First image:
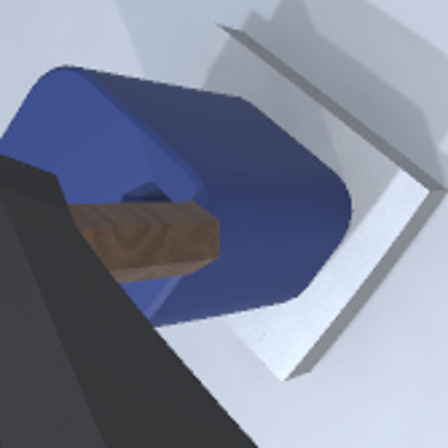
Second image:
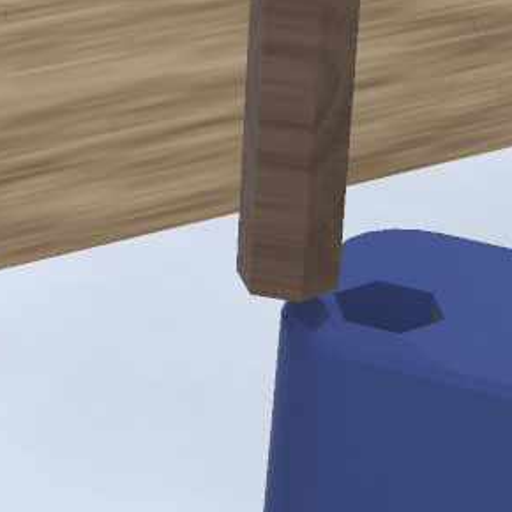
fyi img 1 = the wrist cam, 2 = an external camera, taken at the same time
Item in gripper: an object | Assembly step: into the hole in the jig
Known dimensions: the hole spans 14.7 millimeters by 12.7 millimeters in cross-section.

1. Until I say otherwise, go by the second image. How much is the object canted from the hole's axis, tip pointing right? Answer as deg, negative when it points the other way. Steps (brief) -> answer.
Tip at (286,281)
30 mm back along its center line: (301,52)
If it were straight, that would be at (307,53)
The difference has a component of 5.9 px left
At about 8.48 px/mm, that's 5.9 / 8.48 = 0.7 mm
Its rear end leans asin(0.7 / 30) = 1° that way, so its tip points right
Answer: +1
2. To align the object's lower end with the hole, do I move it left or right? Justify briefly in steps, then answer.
Tip at (286,281), hole at (388,306)
Gap along the axis ≈ 2.9 mm
Pushed straight in, it lands at (285,301)
Its miss has a component of 103.8 px left
Scale that way ≈ 8.02 px/mm
Offset = 103.8 / 8.02 = 12.9 mm
Answer: Right
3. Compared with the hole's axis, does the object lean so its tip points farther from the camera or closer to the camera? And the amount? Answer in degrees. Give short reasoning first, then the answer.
If it were straight, the object would be seen about 64° from end-on
It's seen about 64° from end-on
Its rear end leans 64 - 64 = 0°
Answer: 0°
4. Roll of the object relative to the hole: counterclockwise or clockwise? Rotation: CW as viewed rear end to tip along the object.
Counterclockwise
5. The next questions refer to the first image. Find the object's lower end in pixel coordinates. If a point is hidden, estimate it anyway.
(193,237)
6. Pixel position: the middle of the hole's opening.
(145,218)
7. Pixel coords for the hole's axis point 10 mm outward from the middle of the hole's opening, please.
(114,219)
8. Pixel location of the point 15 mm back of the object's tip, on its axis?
(147,241)
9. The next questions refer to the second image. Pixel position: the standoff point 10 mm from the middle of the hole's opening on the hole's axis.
(397,234)
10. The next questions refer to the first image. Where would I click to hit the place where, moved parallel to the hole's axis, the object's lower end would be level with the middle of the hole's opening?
(201,237)
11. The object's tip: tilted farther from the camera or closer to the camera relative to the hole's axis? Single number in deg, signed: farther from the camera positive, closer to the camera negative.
+1
